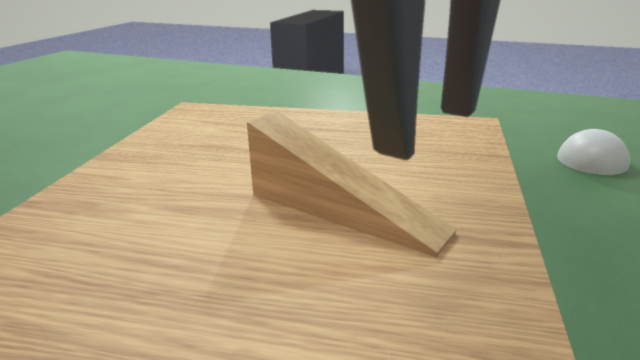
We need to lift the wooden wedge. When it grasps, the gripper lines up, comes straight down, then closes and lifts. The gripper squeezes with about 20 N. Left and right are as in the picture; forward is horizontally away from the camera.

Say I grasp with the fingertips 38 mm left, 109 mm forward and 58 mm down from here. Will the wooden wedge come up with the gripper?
Yes.
